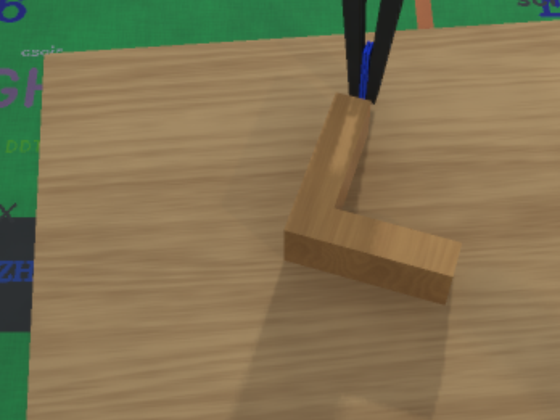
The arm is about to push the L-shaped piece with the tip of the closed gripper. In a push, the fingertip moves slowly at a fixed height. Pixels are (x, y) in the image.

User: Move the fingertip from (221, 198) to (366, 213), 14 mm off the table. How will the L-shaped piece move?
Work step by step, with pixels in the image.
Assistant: In the image, it goes mostly right.
The center of mass is at (353, 211).
The push's line passes through the center of mass.
Pushing right, through the center of mass, slides it with almost no turn.
Answer: It slides along with almost no turn.
